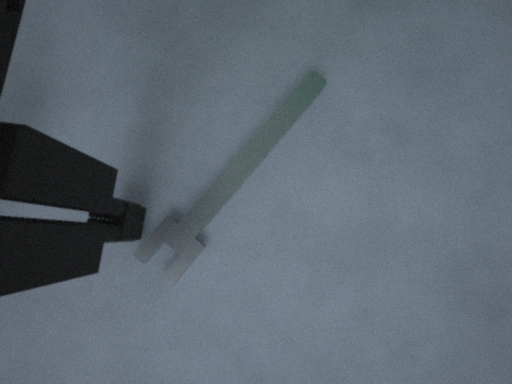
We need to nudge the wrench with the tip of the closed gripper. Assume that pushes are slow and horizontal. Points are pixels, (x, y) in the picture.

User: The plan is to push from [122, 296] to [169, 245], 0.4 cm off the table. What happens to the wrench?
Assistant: It slides along with almost no turn.
